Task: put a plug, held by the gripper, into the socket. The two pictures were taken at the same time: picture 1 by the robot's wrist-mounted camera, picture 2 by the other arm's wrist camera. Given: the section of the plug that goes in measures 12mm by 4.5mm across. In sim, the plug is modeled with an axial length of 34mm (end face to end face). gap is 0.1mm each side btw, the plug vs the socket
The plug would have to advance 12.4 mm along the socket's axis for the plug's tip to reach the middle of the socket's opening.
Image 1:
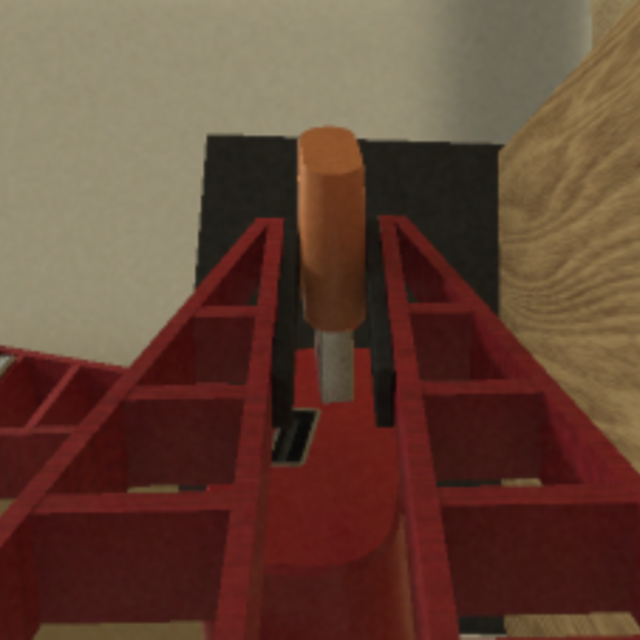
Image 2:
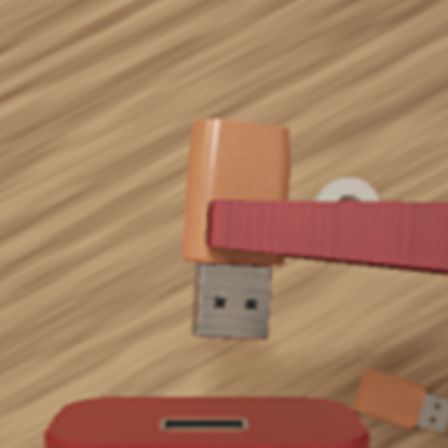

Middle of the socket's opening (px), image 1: [293, 436]
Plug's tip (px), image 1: [333, 376]
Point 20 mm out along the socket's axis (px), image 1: [280, 310]
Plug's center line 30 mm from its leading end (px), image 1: [330, 179]
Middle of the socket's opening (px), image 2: [203, 424]
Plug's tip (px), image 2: [229, 337]
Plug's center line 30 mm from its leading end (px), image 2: [240, 153]
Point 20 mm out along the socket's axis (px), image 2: [203, 297]
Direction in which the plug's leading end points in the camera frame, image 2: [-0.06, 1.00, 0.05]
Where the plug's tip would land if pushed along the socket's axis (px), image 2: [228, 410]
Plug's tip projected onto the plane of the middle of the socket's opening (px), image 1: [341, 455]
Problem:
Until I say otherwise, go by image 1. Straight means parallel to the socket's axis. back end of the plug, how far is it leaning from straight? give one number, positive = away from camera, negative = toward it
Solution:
-5°
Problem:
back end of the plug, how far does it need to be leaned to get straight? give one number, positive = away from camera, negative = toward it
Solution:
+5°
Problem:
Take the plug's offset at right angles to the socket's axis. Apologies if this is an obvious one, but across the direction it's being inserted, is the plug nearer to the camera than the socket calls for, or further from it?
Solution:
nearer
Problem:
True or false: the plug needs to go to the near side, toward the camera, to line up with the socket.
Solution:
False
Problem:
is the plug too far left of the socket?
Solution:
no
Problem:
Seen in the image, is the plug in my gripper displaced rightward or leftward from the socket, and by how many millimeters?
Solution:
Rightward, 6.6 mm
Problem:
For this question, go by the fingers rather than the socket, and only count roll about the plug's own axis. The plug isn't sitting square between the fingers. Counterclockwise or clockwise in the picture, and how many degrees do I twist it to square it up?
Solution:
Clockwise, 5°
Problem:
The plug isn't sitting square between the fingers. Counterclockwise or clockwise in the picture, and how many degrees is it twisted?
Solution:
Counterclockwise, 5°
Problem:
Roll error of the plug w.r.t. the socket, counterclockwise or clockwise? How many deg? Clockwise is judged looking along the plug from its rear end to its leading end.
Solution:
Counterclockwise, 16°
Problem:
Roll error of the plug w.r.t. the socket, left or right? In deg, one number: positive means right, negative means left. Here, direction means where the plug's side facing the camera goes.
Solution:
16
